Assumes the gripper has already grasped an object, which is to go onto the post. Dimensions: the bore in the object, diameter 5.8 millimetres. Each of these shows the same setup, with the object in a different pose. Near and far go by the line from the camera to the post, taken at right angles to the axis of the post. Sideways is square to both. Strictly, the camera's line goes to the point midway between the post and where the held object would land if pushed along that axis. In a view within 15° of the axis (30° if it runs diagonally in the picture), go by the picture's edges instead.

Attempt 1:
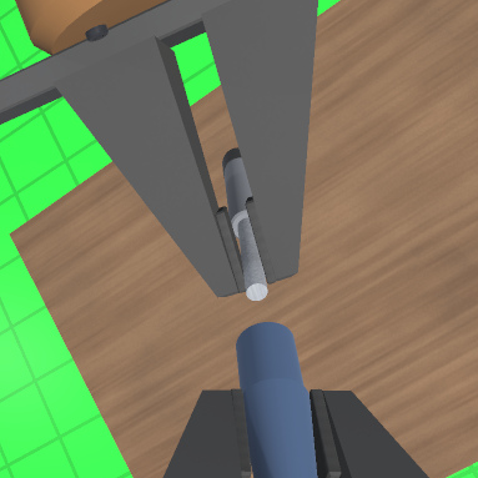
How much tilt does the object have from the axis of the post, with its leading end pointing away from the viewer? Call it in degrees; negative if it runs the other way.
0
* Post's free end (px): [256, 292]
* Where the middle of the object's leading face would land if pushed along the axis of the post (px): [256, 292]

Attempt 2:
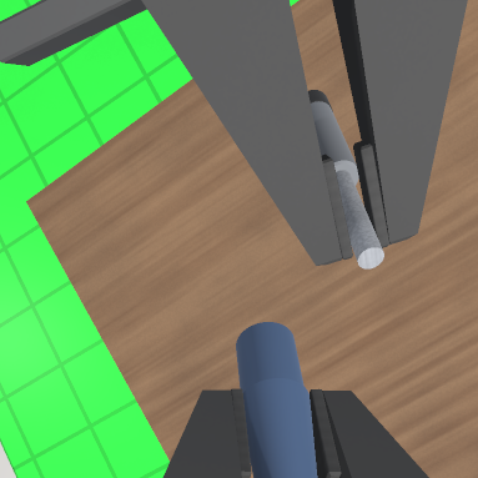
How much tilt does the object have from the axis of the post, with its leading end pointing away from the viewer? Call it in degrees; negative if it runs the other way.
3
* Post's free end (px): [371, 258]
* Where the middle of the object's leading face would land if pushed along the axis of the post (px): [262, 327]

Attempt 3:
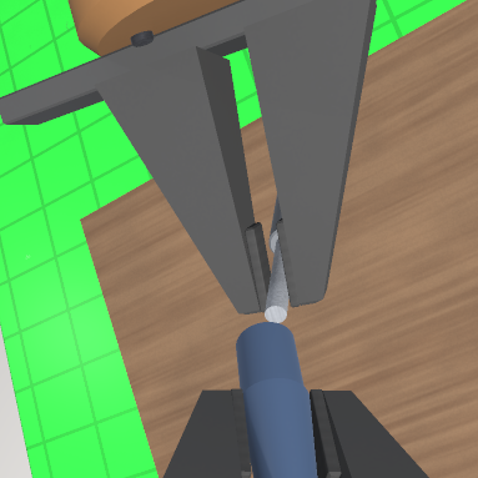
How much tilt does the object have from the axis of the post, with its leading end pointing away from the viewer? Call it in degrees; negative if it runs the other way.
1
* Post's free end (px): [275, 314]
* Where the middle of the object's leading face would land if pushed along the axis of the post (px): [269, 309]

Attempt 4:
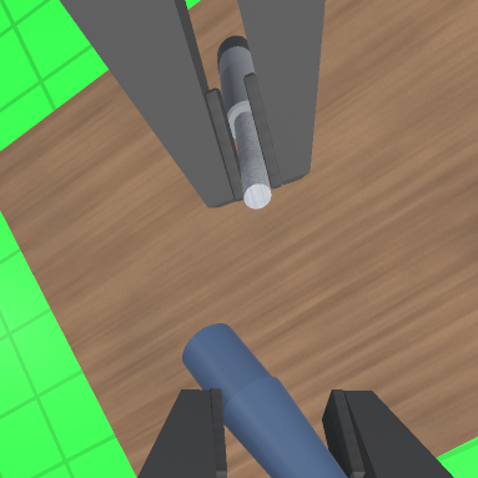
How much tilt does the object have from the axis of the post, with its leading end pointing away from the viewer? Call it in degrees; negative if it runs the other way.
-6
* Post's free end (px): [257, 196]
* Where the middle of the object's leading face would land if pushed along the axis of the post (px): [205, 307]

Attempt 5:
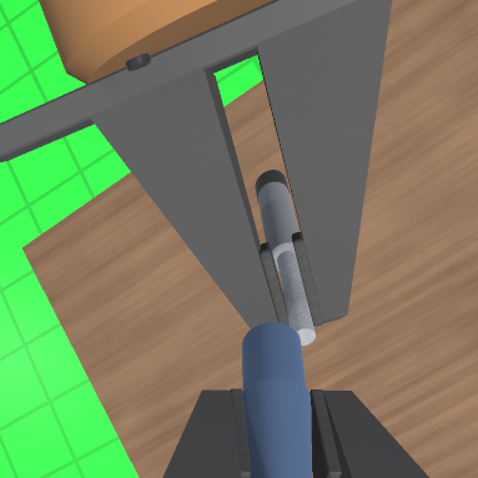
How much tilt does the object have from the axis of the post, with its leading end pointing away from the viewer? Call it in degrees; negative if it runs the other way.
2
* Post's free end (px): [304, 337]
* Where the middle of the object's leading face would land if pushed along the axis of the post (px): [269, 335]

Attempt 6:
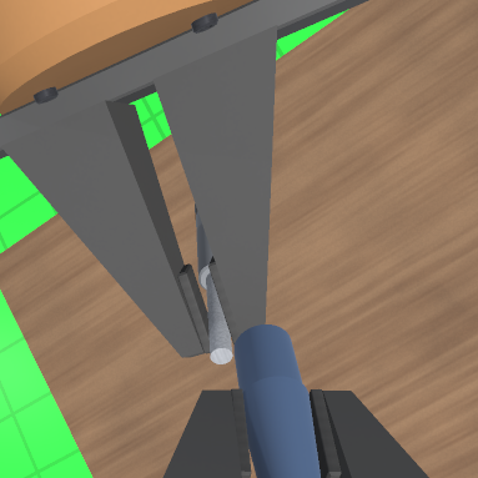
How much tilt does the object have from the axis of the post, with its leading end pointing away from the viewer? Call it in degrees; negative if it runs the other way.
3
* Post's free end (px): [221, 356]
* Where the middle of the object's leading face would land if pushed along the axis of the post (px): [261, 339]

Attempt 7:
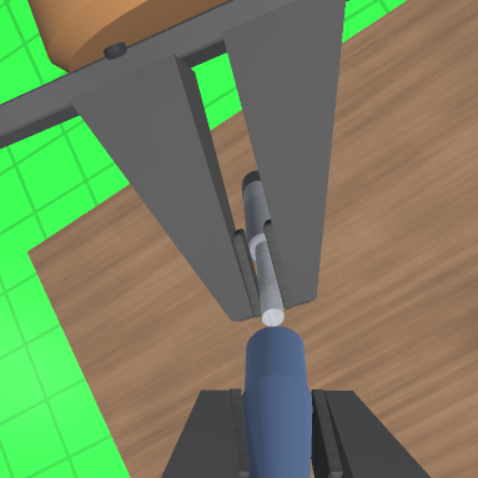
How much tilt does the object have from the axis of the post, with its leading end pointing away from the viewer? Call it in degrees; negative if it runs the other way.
4
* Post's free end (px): [272, 317]
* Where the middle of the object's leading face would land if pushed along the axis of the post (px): [271, 322]

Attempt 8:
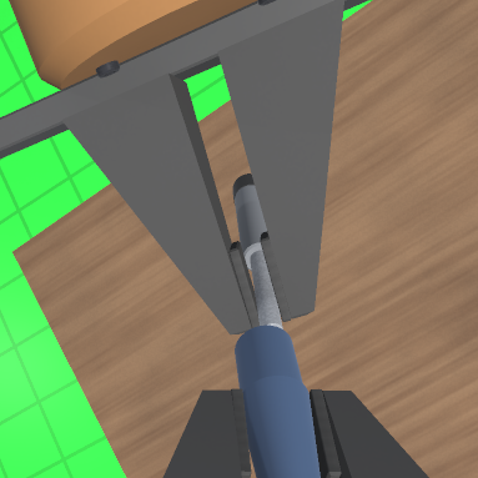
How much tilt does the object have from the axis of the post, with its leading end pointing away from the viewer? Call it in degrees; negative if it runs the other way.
4
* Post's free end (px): [272, 331]
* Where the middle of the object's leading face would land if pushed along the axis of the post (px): [260, 325]
